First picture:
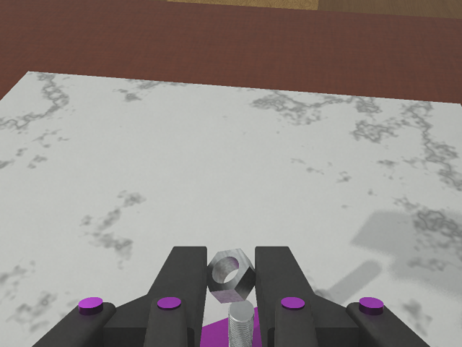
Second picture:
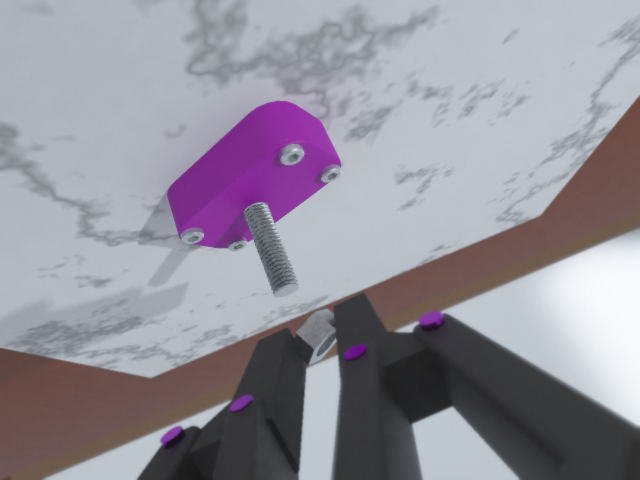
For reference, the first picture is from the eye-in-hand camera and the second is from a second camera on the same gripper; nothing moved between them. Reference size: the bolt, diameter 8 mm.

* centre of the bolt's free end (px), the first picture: (241, 309)
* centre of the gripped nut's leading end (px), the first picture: (236, 282)
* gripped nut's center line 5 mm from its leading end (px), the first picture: (228, 272)
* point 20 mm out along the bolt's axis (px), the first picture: (242, 270)
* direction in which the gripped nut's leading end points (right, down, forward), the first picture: [0.45, 0.65, 0.61]
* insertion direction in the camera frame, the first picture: [0.00, 0.74, 0.68]
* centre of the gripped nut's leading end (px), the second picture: (308, 328)
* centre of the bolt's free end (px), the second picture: (286, 291)
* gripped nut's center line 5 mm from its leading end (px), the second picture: (322, 339)
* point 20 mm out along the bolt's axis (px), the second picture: (312, 359)
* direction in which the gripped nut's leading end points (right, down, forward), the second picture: [-0.74, -0.56, 0.38]
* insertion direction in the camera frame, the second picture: [-0.37, -0.85, 0.38]
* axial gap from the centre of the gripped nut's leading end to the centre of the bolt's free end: 12 mm
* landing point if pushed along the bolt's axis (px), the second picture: (294, 290)
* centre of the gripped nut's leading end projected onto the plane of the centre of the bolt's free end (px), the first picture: (236, 303)
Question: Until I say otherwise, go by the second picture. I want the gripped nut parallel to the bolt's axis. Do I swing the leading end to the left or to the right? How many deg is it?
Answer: right, 26.4 degrees
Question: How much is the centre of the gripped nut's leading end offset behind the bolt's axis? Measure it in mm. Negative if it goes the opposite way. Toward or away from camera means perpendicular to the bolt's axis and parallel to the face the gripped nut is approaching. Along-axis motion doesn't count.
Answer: 2
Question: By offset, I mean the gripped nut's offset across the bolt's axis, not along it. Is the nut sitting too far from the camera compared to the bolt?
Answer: Yes
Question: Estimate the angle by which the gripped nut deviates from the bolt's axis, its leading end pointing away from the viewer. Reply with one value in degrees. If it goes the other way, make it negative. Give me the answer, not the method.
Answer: 5.7
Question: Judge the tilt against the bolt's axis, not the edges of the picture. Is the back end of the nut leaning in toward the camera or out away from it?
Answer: toward
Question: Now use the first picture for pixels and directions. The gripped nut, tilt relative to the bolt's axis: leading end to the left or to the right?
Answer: right
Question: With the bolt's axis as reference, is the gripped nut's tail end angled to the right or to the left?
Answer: left
